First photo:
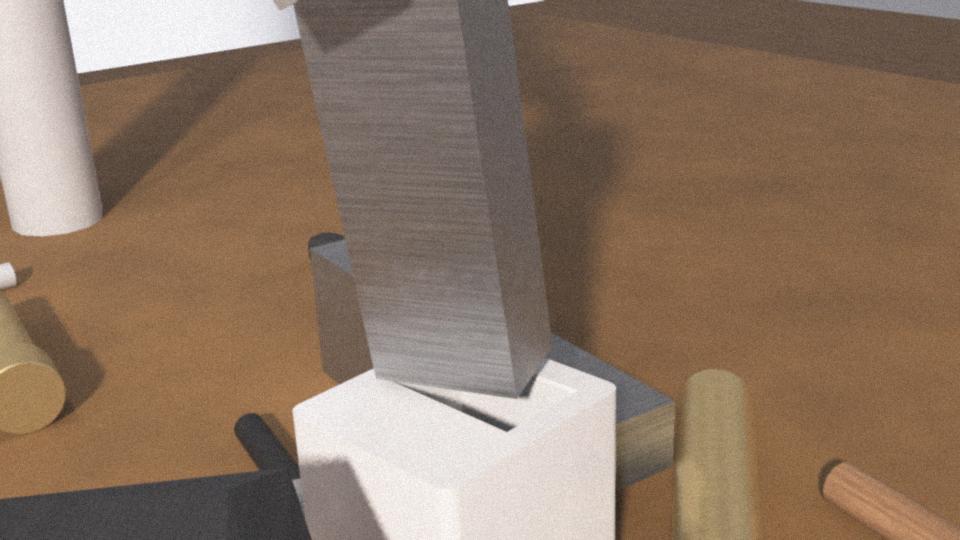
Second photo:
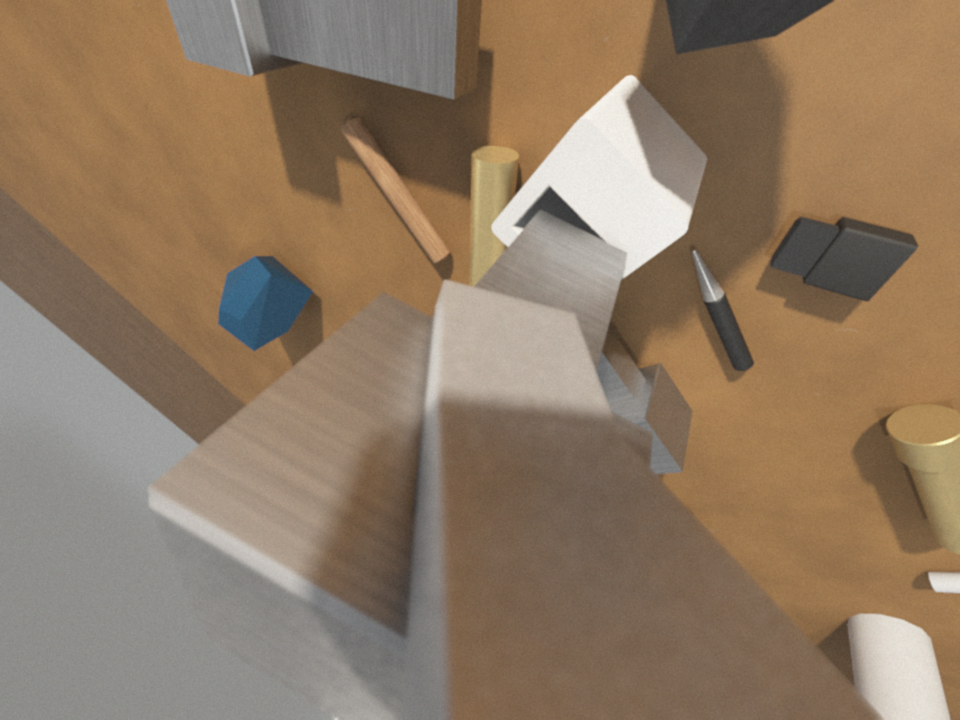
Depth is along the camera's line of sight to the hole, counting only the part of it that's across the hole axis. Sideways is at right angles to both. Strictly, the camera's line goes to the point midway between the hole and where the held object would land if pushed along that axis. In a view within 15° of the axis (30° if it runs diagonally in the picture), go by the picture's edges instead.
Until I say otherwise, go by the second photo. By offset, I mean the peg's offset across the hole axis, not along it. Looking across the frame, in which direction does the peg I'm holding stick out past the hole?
To the right.
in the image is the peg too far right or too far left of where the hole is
too far right
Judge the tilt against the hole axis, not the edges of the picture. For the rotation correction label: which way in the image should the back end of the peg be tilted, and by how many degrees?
Left, 2°
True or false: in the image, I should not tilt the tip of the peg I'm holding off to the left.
True
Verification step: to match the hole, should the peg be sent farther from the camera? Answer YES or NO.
NO
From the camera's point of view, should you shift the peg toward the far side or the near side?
The near side
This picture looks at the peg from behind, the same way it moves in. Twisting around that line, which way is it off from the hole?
Counterclockwise.
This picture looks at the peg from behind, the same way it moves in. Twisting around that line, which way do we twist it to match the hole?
Clockwise.
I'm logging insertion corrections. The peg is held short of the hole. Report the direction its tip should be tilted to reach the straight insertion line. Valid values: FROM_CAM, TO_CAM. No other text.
TO_CAM
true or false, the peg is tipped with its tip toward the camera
false
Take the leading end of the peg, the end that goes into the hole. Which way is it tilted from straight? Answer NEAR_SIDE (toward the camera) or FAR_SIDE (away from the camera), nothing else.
FAR_SIDE
